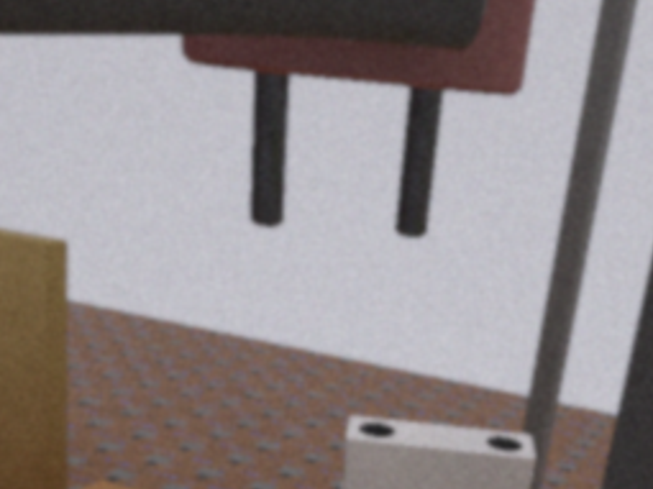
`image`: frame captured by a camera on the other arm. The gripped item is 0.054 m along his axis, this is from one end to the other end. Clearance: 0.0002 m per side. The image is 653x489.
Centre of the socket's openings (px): (440, 436)
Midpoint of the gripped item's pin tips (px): (339, 229)
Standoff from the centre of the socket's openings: 28.6 mm
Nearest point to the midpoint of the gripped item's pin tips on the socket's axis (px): (468, 241)
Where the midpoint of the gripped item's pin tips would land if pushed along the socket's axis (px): (324, 428)

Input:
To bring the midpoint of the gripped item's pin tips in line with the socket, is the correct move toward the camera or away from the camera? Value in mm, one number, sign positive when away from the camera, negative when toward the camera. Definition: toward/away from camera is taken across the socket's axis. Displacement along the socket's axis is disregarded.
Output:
+1.6

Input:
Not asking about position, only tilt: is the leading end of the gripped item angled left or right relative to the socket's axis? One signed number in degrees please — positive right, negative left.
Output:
0

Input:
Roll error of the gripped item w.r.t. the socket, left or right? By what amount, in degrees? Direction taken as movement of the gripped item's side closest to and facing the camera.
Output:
Right, 9°

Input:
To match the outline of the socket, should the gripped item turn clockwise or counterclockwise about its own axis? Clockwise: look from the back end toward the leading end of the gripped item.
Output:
Clockwise
